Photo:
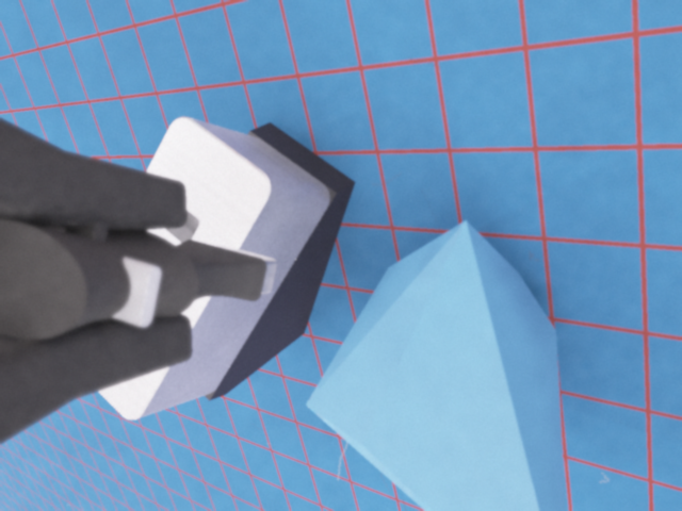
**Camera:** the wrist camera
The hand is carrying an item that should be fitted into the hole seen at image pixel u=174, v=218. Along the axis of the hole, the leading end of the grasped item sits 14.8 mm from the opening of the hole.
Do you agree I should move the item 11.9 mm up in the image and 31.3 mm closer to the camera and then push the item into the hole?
No. That move goes the wrong way. Swing the item's back end 4 degrees farther from the camera, pivoting on its tip. Twist it 21 degrees clockwise, as seen from its back end. Shift the item 11.9 mm up in the image and 31.3 mm farther from the camera. Then guide it straight in.
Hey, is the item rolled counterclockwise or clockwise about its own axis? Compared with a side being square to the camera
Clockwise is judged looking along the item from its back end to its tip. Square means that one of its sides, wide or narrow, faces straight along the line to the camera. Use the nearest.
clockwise
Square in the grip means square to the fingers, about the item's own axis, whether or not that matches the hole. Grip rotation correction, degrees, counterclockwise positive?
+16°
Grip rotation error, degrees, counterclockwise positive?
-16°
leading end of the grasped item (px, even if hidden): x=246, y=268
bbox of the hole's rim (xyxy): [147, 189, 201, 247]
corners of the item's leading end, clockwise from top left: x=222, y=245, x=277, y=260, x=270, y=292, x=215, y=276
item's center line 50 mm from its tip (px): x=91, y=275
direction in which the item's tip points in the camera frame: [0.34, -0.02, 0.94]
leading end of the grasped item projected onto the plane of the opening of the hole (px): x=278, y=267
